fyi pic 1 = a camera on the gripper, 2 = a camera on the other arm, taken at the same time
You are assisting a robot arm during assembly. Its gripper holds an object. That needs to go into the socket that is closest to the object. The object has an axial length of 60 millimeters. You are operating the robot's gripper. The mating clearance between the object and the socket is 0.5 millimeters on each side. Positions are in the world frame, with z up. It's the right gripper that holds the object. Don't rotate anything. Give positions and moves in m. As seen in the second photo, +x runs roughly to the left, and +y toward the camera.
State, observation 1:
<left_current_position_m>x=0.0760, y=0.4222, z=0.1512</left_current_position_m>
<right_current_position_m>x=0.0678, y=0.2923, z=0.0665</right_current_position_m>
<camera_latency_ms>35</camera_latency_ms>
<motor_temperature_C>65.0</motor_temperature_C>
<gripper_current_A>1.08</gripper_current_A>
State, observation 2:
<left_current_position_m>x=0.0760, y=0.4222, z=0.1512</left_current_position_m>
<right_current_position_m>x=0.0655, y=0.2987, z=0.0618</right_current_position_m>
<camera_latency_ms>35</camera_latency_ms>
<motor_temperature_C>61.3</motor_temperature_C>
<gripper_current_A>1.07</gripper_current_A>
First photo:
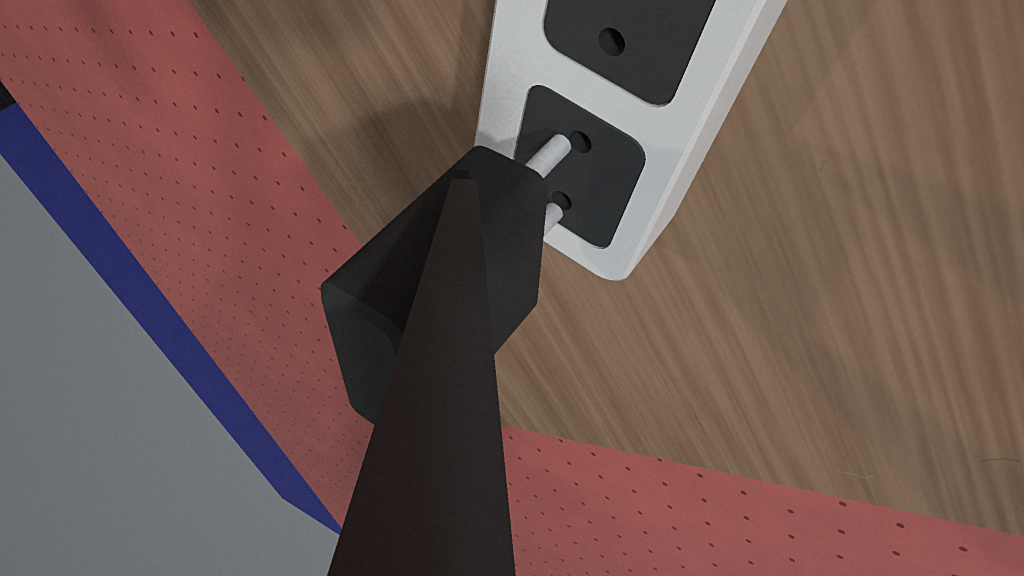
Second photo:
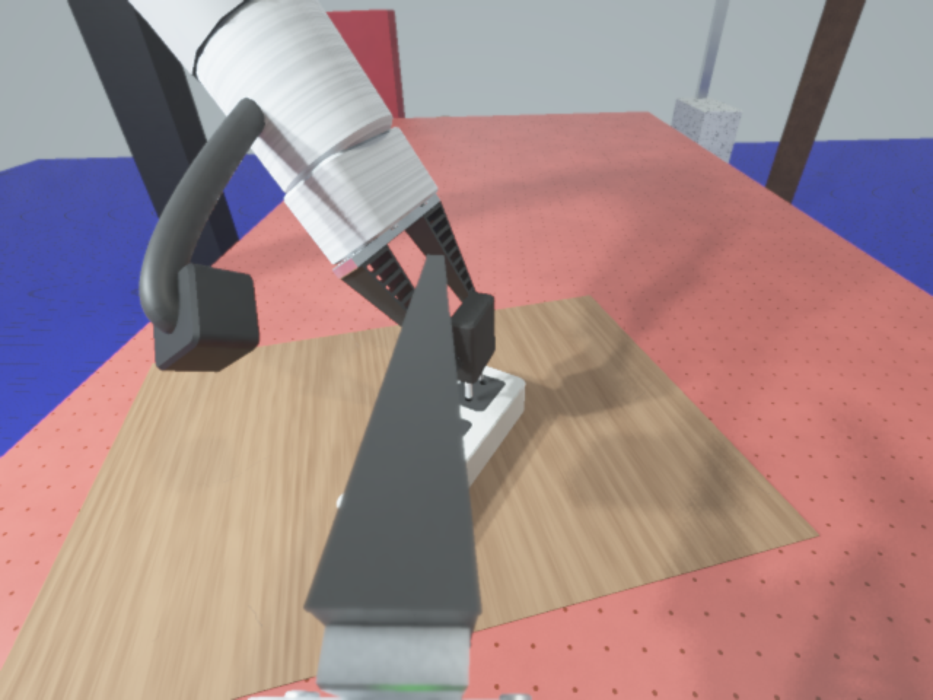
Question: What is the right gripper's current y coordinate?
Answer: 0.2987
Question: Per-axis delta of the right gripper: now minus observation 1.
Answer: x=-0.0023, y=0.0064, z=-0.0047
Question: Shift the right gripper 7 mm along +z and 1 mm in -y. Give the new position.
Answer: x=0.0655, y=0.2977, z=0.0688
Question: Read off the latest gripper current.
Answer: 1.07 A
